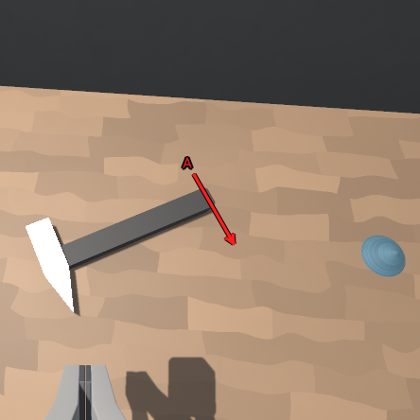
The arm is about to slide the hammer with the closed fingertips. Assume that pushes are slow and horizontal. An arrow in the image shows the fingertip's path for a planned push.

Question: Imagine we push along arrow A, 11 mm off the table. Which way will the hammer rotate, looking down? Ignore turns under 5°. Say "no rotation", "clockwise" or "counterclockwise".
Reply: clockwise
